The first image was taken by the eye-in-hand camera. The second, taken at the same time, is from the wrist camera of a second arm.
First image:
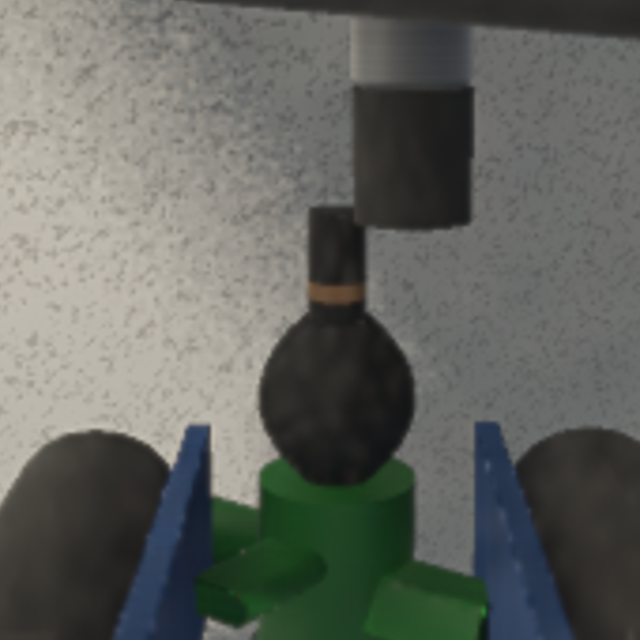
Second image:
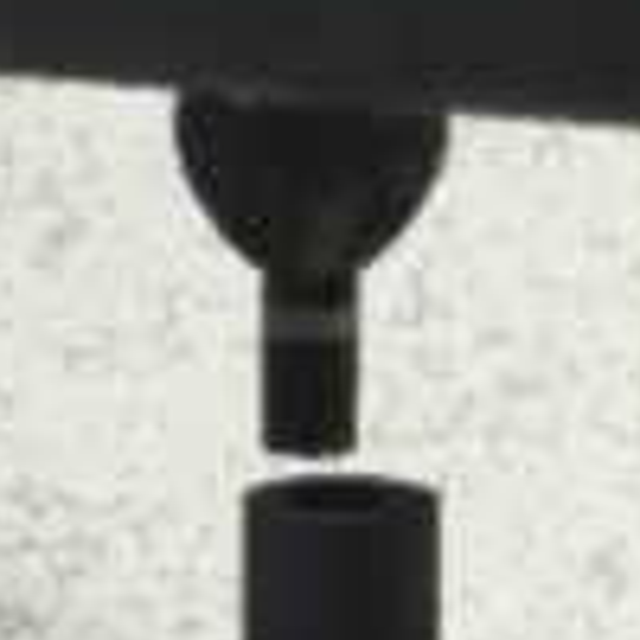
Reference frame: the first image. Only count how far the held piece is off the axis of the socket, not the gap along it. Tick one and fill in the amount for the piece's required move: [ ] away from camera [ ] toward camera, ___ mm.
Toward camera, 4.7 mm
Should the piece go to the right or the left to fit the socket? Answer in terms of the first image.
It should go to the right.
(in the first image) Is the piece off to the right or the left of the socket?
It's off to the left.
